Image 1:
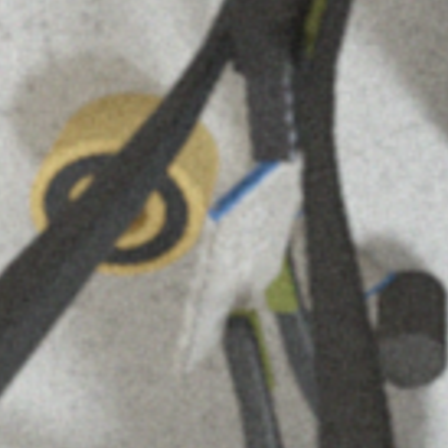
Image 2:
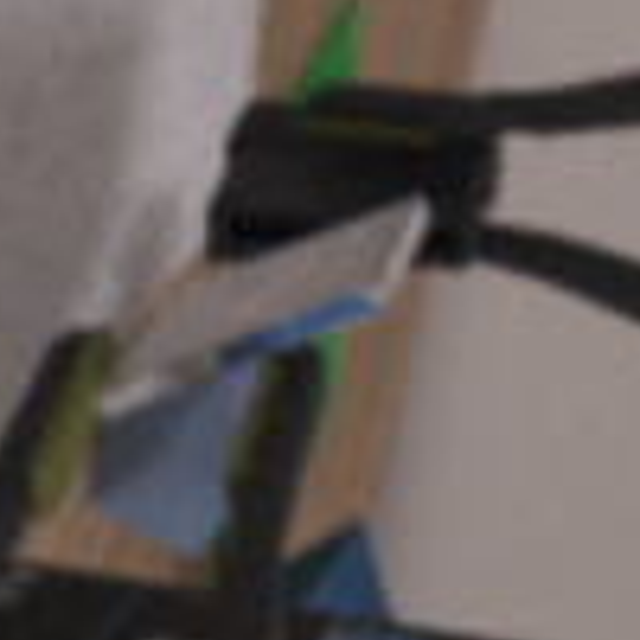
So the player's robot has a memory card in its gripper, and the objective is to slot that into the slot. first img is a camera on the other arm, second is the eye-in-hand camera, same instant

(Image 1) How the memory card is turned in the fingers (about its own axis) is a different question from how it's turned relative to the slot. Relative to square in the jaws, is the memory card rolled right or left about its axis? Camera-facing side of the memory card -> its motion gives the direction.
left
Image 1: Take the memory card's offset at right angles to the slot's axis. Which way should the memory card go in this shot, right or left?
It should go right.
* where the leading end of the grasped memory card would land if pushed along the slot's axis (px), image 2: (334, 185)
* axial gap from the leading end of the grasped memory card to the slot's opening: 13 mm
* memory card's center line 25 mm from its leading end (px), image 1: (236, 286)
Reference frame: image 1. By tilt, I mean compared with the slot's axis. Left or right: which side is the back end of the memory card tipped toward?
Left
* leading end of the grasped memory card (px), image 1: (266, 163)
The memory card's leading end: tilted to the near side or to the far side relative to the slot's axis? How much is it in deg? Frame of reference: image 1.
near side, 4 degrees
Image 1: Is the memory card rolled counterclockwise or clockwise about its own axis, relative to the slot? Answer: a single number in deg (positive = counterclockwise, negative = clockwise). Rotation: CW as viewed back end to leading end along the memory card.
23
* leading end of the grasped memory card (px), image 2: (310, 248)
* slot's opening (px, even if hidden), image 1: (298, 94)
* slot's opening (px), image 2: (337, 239)
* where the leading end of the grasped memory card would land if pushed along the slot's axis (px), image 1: (259, 93)
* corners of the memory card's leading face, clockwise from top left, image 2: (193, 282), (421, 194), (429, 214), (201, 302)
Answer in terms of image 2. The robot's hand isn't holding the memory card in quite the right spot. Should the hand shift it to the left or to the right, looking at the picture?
It should shift it to the right.
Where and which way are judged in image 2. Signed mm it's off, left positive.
2 mm
